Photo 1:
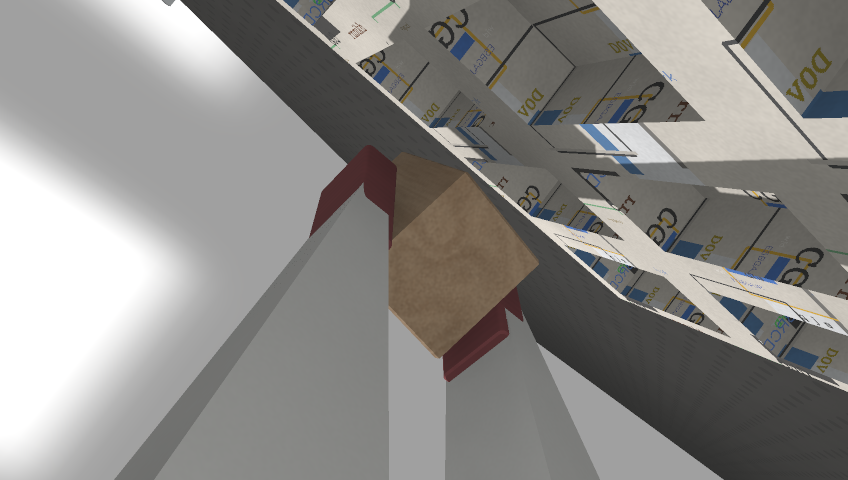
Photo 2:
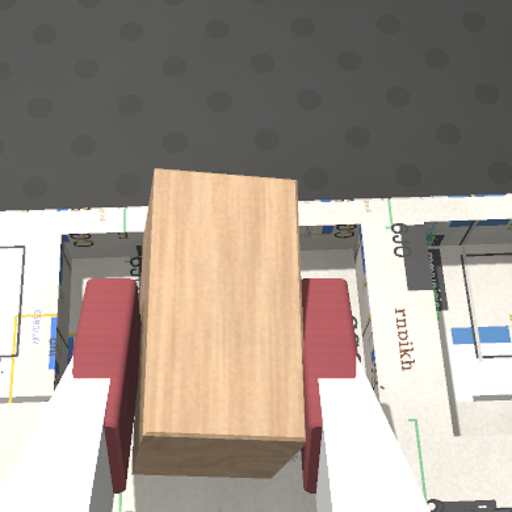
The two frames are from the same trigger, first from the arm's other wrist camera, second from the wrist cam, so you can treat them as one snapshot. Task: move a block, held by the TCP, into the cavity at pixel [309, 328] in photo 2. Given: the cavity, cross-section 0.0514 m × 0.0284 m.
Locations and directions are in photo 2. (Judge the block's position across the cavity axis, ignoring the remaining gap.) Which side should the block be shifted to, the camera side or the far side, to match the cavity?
The far side, 12.7 mm.

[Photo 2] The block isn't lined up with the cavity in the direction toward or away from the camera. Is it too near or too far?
Too near

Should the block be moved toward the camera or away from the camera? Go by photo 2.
away from the camera

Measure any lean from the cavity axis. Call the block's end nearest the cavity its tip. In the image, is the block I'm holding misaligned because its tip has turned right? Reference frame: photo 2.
No

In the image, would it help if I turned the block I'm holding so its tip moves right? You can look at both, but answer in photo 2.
Yes

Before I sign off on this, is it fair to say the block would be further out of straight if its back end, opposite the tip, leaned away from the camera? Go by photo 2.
Yes

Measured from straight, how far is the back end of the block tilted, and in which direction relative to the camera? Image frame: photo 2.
4°, away from the camera

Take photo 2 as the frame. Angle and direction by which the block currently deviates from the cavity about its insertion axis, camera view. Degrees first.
2° clockwise

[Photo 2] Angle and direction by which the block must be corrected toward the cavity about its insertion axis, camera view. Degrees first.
2° counterclockwise

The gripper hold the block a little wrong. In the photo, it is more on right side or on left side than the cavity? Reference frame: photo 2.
Left side
